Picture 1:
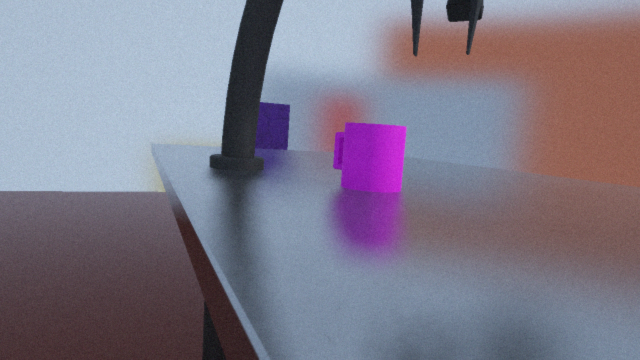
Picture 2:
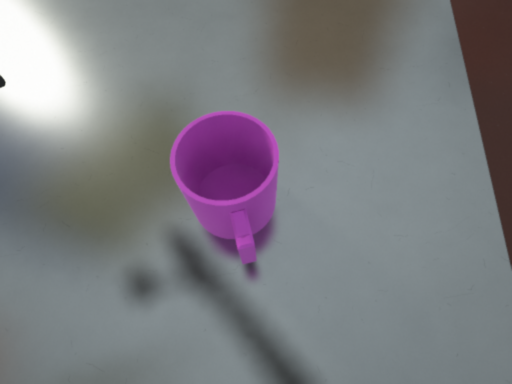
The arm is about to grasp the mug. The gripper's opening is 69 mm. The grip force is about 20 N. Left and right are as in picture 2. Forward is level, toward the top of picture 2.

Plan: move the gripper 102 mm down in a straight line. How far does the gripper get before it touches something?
All the way
